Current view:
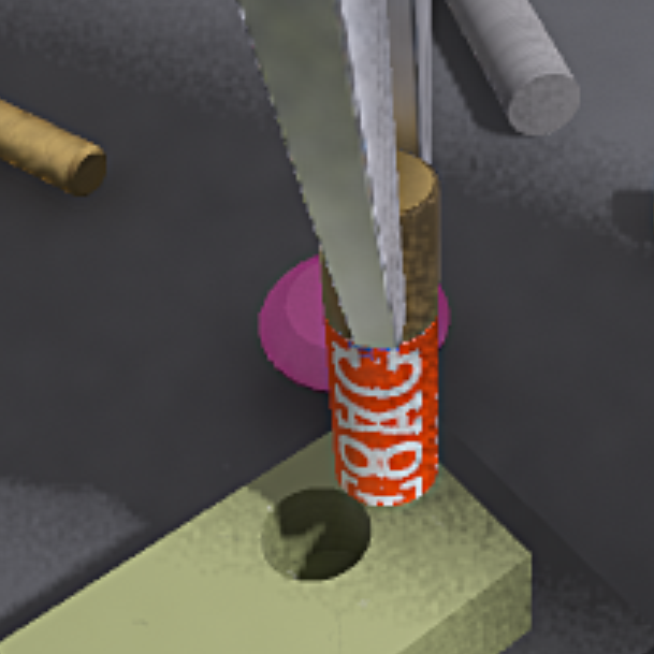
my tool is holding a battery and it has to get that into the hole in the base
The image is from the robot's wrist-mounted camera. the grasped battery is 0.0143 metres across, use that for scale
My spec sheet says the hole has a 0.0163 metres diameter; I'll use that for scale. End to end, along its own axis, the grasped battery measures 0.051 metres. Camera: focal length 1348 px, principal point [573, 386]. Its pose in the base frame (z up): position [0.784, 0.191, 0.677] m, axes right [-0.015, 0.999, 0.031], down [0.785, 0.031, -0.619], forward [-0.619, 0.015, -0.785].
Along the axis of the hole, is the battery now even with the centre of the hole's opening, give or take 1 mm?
No

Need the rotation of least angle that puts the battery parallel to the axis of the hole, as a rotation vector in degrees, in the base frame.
[2, 7, 0]

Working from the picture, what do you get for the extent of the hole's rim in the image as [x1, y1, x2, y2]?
[260, 487, 371, 581]

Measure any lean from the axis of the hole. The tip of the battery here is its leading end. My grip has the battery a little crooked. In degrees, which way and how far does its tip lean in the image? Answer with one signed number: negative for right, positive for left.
4°

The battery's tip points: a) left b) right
a

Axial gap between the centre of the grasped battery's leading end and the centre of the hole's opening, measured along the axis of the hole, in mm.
13 mm

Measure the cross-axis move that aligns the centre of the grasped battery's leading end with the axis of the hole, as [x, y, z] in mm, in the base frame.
[2.9, -11.2, 0.0]

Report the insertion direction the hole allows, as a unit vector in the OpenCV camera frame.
[-0.03, 0.62, 0.79]

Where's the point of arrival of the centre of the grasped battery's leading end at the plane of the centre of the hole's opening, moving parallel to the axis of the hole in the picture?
[394, 519]

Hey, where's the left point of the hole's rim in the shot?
[260, 544]

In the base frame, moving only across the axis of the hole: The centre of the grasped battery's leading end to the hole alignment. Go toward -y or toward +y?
-y

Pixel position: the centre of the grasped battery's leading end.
[387, 469]

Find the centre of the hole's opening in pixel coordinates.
[316, 533]

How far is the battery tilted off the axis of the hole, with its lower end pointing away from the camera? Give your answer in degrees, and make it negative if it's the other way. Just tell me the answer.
-6

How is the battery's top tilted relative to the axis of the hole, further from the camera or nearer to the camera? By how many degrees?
Further, 6°

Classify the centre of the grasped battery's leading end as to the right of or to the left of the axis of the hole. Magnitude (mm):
Right, 12 mm

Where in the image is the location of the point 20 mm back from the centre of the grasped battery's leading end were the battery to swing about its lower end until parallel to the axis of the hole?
[375, 380]

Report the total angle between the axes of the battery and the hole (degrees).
7°
